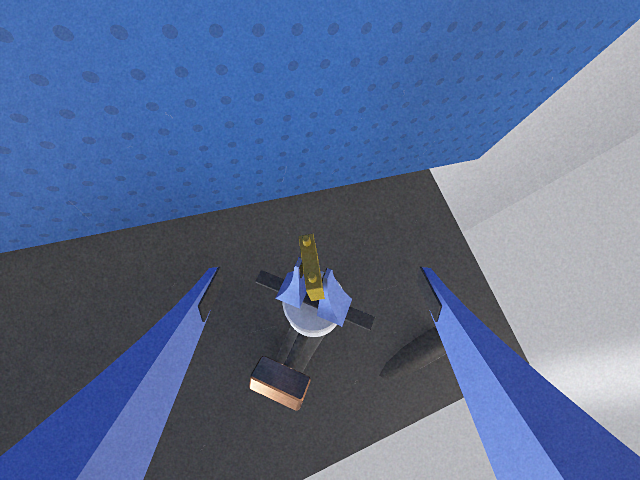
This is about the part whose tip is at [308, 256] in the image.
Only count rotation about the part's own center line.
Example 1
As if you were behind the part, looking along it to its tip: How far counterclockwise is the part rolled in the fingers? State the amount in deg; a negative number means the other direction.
-32
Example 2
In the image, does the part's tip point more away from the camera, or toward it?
toward
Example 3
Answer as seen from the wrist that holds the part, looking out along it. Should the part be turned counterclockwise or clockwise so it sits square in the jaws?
counterclockwise
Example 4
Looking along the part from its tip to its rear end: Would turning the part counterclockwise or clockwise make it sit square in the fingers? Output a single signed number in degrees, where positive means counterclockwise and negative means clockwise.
-32
